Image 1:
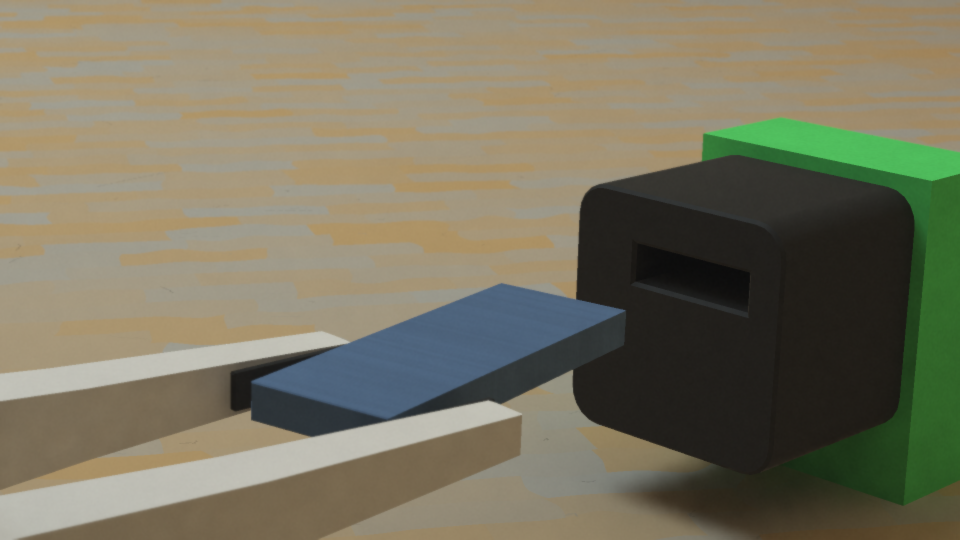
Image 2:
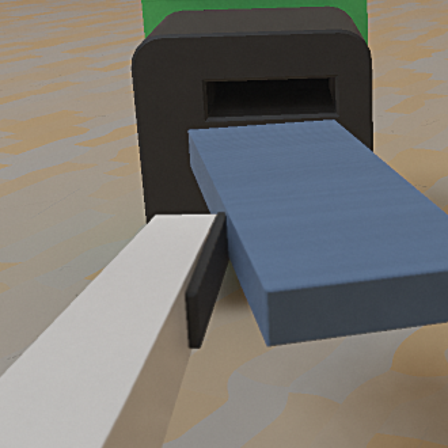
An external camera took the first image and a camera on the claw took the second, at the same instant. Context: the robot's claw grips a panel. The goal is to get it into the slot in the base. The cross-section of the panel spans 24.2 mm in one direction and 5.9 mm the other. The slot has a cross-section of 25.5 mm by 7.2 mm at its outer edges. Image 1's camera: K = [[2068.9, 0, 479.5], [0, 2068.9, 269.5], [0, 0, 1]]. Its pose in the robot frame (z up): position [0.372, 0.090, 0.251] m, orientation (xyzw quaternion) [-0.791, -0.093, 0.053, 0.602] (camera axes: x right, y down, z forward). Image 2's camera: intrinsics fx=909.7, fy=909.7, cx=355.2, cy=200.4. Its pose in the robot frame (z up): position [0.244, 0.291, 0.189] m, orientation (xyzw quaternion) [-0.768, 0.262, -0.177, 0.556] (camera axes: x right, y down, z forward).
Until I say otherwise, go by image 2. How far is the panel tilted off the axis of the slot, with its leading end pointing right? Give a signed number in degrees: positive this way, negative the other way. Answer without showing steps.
-11
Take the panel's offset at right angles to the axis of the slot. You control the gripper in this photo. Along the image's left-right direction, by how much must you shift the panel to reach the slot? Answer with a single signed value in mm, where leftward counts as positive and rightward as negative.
-1.2 mm
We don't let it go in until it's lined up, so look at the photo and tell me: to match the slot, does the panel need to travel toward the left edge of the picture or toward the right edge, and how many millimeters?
Toward the right edge, 1.2 mm
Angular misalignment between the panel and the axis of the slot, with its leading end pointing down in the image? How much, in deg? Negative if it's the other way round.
1
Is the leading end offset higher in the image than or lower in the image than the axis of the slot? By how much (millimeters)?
0.5 mm lower
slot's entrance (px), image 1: (689, 277)
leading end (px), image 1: (562, 313)
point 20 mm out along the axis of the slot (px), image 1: (615, 298)
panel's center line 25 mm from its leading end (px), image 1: (480, 348)
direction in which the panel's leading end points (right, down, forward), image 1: [0.54, -0.21, 0.81]
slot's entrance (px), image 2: (271, 98)
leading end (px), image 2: (263, 142)
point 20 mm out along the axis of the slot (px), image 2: (270, 121)
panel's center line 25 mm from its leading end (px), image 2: (295, 184)
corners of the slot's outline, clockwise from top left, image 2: (205, 82), (335, 78), (336, 113), (208, 118)
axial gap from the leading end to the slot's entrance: 32.2 mm
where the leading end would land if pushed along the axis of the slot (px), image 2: (265, 100)
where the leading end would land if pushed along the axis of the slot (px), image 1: (683, 279)
